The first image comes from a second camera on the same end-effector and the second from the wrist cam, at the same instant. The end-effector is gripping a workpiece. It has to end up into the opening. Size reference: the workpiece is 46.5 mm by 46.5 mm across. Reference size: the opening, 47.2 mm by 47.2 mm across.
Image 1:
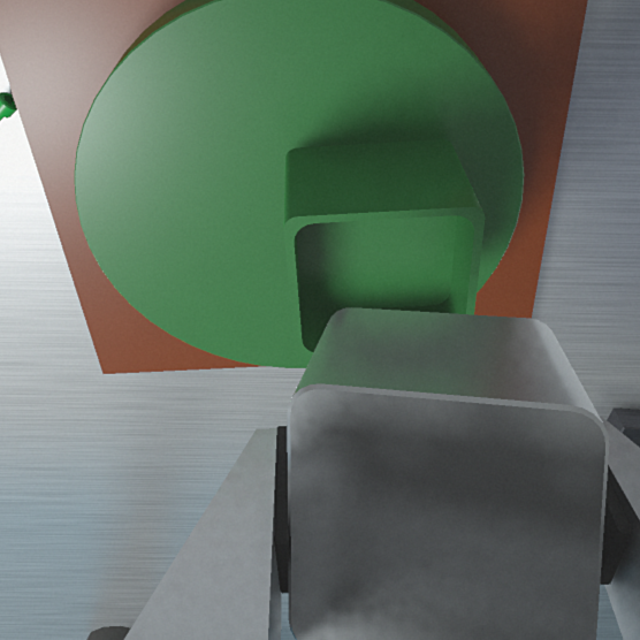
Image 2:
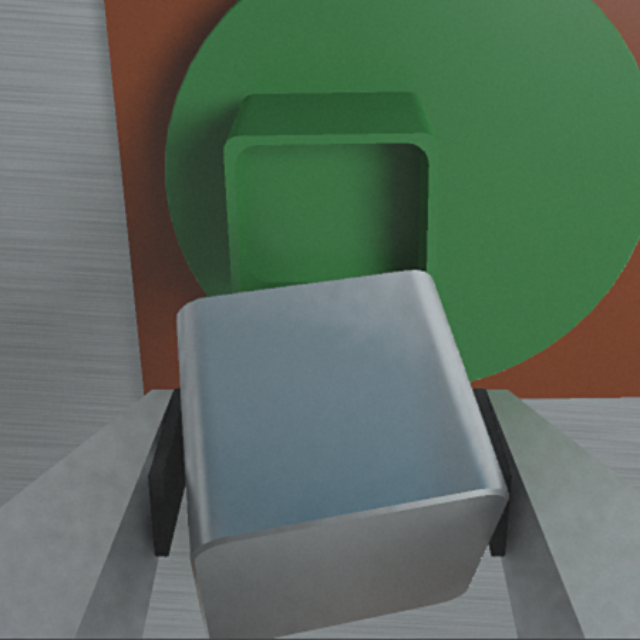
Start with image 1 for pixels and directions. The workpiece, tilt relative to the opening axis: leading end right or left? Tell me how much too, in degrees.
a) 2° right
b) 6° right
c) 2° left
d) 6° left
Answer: b

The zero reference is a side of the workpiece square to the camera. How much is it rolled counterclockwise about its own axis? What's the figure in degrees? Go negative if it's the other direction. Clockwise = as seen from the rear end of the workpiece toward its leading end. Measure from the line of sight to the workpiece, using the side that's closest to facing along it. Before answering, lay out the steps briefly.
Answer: Across its leading end, its midline runs from (329, 407) to (548, 428)
Square to the camera, that would run from (329, 411) to (548, 424)
So it's rolled about 2° clockwise
So: -2

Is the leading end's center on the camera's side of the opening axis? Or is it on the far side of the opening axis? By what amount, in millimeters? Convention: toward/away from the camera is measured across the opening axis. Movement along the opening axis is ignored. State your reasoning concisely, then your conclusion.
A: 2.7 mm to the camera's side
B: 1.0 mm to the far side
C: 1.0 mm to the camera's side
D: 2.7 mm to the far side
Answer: Image 1: leading end at (435, 417), opening at (383, 289)
Image 2: leading end at (305, 354), opening at (332, 233)
Let g be the gap along the axis, d the offset away from image 1's camera, and s the offset to the right in image 1
s ≈ 6.0 mm
In image 1 it looks 28.2 mm out along the axis: 0.66 g + 0.75 d - 0.02 s = 28.2
In image 2 it looks 23.1 mm out along the axis: 0.43 g - 0.89 d + 0.16 s = 23.1
Solving: g = 45.9 mm, d = -2.7 mm
So: A

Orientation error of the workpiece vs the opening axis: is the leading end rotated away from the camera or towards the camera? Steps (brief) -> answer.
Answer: If it were straight, the workpiece would be seen about 52° from end-on
It's seen about 26° from end-on
Its rear end leans 52 - 26 = 26° towards the camera, so its leading end points away from the camera
So: away

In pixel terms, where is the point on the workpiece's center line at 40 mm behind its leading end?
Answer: (437, 541)

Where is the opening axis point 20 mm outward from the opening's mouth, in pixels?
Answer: (392, 342)

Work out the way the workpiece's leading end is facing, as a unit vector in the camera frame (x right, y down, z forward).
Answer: [0.21, -0.13, 0.97]

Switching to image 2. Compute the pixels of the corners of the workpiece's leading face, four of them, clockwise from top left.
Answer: (177, 300), (432, 266), (405, 395), (196, 429)

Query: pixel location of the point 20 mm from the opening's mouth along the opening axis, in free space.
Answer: (333, 272)

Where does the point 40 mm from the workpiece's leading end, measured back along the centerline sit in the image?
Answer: (348, 577)

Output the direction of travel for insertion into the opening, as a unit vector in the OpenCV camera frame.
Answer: [0.00, -0.30, 0.96]

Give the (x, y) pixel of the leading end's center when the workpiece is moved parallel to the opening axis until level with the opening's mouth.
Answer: (311, 247)

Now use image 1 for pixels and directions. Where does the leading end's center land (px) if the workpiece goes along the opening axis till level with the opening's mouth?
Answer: (403, 278)
